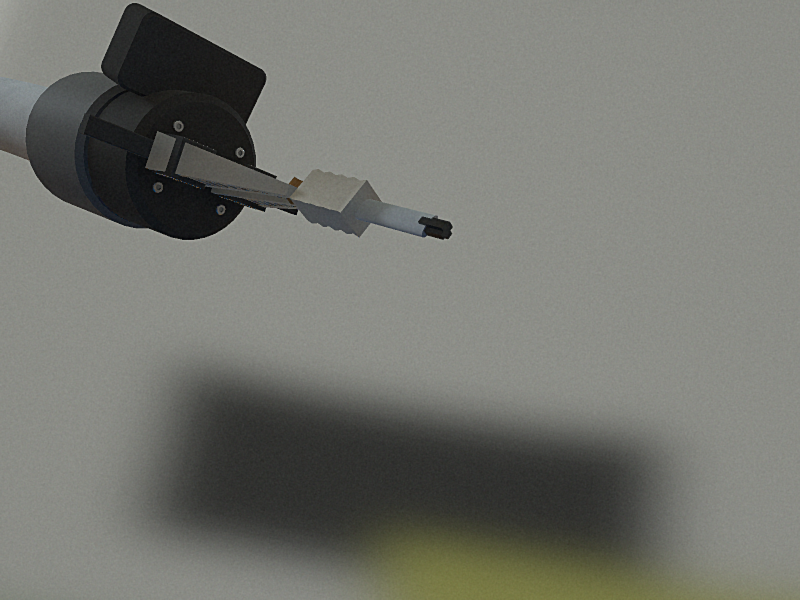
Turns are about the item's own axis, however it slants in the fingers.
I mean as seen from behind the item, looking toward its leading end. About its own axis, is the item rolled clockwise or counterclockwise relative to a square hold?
counterclockwise

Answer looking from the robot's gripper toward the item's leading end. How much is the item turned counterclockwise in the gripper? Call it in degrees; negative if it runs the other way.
25
